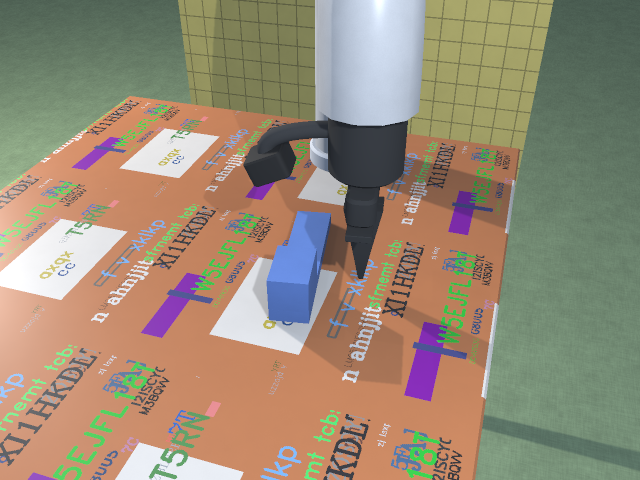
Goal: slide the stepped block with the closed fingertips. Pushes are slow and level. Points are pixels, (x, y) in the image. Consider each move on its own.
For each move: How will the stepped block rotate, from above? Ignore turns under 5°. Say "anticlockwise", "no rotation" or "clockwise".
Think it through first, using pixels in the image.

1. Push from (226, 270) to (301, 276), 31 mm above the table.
Center of mass: (298, 268)
Looking along the push, its line passes 29 mm right of the center of mass.
Pushing on the right turns it counterclockwise.
Answer: anticlockwise

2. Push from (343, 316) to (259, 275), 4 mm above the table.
Center of mass: (298, 268)
Looking along the push, its line passes 18 mm left of the center of mass.
Pushing on the left turns it clockwise.
Answer: clockwise

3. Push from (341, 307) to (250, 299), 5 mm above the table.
Center of mass: (298, 268)
Looking along the push, its line passes 35 mm left of the center of mass.
Pushing on the left turns it clockwise.
Answer: clockwise

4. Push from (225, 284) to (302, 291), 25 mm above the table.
Center of mass: (298, 268)
Looking along the push, its line passes 41 mm right of the center of mass.
Pushing on the right turns it counterclockwise.
Answer: anticlockwise

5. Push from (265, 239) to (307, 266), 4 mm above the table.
Center of mass: (298, 268)
Looking along the push, its line passes 19 mm left of the center of mass.
Pushing on the left turns it clockwise.
Answer: clockwise
